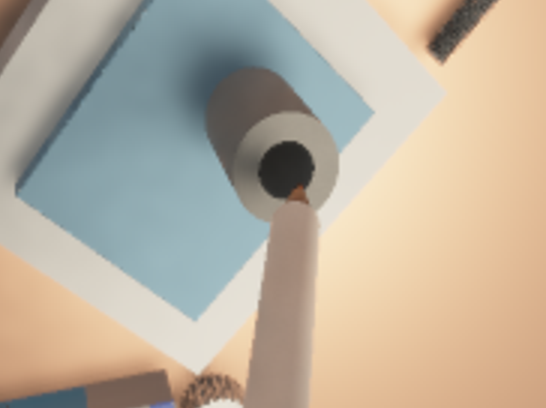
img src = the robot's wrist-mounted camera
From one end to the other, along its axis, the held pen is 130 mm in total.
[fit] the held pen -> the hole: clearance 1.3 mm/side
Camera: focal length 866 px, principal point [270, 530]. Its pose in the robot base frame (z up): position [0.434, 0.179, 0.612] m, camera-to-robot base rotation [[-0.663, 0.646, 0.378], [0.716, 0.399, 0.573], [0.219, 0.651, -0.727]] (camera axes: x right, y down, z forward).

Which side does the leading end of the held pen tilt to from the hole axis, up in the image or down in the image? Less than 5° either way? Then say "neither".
neither

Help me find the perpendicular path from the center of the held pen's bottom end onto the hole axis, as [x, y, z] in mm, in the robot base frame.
[-0.3, -3.9, 0.0]

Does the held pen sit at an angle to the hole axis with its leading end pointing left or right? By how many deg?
right, 16.6°

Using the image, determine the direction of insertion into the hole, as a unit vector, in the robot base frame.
[0.00, 0.00, -1.00]

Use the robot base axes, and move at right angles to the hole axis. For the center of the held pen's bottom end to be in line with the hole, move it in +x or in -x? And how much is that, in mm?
-x, 0.3 mm

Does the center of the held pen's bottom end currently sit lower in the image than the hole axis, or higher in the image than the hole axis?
lower

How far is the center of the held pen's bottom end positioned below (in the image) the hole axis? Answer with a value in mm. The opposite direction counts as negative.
2.9

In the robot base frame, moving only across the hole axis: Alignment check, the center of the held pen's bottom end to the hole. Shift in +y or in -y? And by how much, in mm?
-y, 3.9 mm
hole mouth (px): [286, 170]
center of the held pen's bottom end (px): [299, 185]
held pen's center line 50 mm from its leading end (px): [288, 294]
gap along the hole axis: 1.7 mm
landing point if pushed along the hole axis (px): [297, 182]
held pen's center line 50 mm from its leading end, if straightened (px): [365, 282]
